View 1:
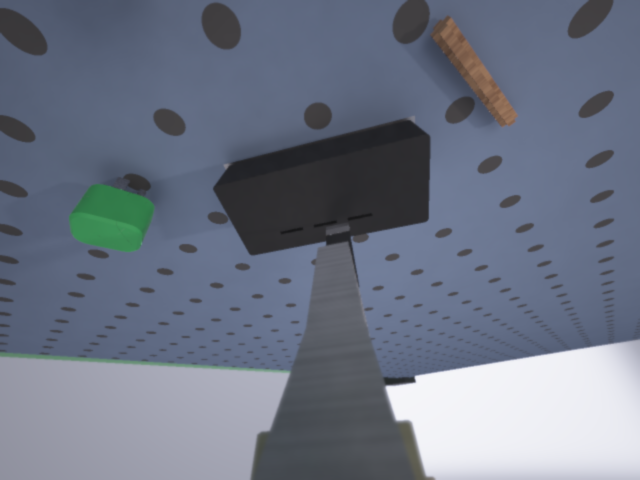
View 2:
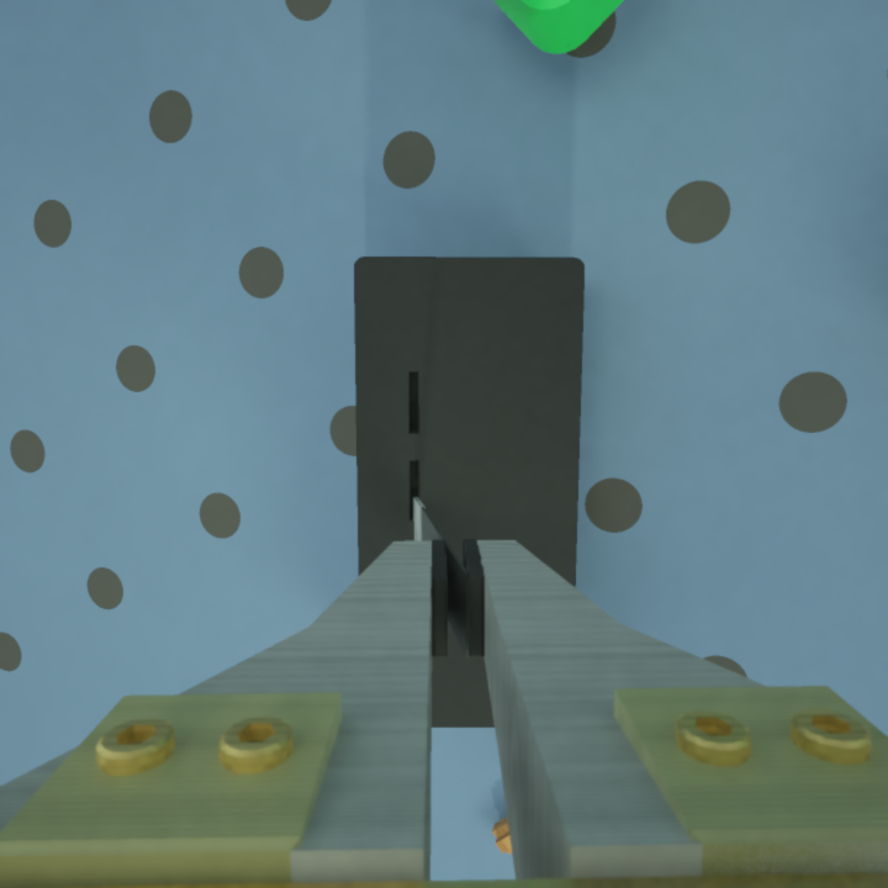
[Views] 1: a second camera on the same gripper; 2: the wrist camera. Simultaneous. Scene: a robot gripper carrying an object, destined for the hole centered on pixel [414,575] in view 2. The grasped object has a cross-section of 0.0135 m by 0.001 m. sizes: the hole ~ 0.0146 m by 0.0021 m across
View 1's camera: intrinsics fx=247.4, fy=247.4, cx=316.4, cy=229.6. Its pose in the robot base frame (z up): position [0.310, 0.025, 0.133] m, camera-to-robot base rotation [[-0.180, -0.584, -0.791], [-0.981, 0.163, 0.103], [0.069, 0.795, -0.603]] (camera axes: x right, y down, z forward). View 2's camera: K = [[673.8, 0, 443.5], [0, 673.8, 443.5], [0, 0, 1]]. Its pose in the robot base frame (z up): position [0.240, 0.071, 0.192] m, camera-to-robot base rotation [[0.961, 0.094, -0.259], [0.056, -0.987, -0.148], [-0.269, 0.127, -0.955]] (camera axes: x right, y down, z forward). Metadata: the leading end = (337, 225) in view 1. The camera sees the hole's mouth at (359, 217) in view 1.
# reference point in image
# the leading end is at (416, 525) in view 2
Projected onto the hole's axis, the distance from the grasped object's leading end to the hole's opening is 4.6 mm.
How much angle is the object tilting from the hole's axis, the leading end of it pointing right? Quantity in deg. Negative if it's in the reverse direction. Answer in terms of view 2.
-10
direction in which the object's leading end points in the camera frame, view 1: [0.04, -0.46, 0.89]
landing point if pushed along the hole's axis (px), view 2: (416, 520)

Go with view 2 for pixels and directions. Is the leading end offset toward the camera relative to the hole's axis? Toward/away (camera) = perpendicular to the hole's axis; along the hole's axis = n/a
yes

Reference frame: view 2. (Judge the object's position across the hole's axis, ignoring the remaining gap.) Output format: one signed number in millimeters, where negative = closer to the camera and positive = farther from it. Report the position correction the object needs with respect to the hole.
13.9
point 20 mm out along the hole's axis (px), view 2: (411, 605)
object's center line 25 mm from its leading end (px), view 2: (434, 556)
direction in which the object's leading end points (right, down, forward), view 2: [-0.18, -0.13, 0.97]
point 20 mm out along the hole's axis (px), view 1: (364, 238)
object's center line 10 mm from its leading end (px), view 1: (337, 233)
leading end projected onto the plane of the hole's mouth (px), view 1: (336, 221)
